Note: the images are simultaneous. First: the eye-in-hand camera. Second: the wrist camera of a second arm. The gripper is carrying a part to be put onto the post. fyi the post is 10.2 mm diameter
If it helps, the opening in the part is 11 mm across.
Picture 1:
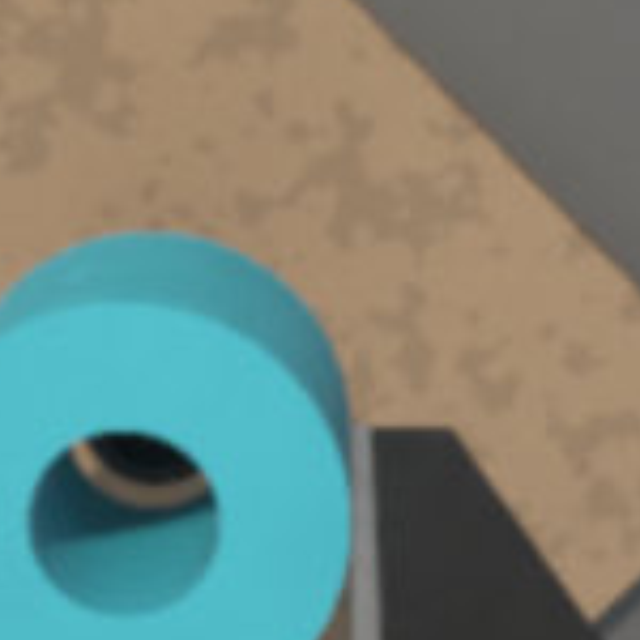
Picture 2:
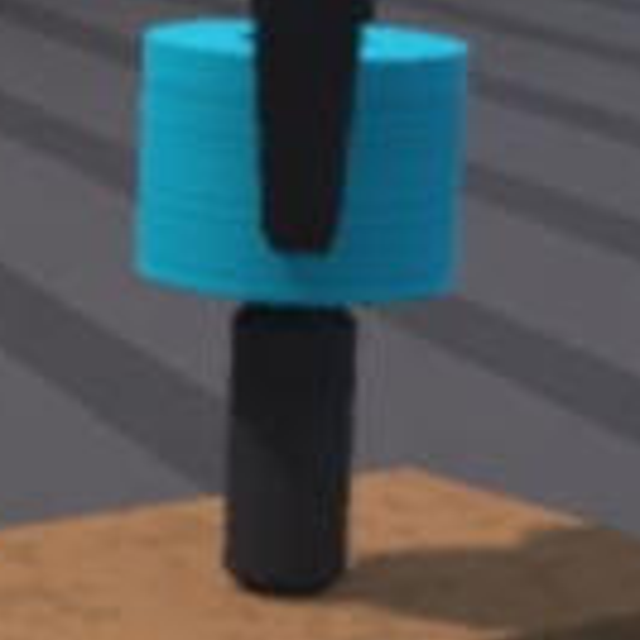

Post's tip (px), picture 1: (153, 418)
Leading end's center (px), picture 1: (152, 424)
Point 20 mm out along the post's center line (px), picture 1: (125, 517)
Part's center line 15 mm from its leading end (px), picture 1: (131, 499)
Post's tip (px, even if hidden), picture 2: (295, 297)
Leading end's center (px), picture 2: (295, 275)
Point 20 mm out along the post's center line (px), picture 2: (306, 53)
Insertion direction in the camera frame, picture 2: [-0.03, 0.99, 0.13]
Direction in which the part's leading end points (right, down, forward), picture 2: [-0.03, 0.99, 0.13]
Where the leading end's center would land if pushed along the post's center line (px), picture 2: (294, 297)
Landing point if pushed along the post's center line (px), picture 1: (154, 416)
